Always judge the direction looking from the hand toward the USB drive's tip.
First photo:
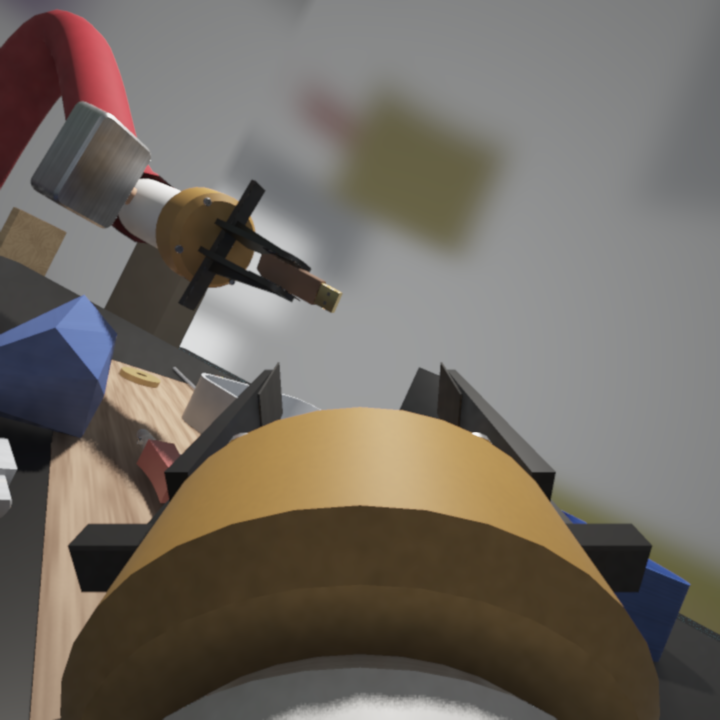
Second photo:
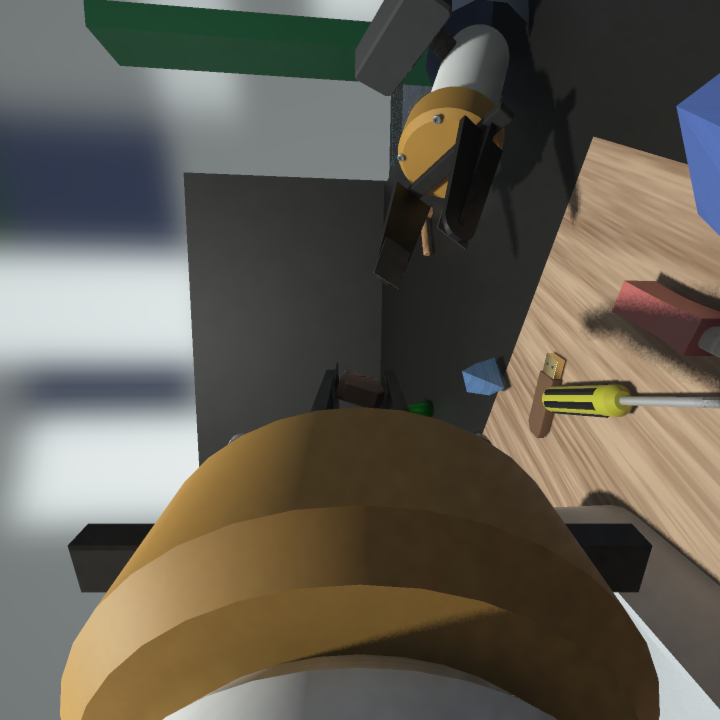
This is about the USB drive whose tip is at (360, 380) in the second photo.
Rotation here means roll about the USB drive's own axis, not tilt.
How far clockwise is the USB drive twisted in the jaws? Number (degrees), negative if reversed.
19
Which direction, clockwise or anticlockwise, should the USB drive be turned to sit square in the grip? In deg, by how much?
19 deg anticlockwise
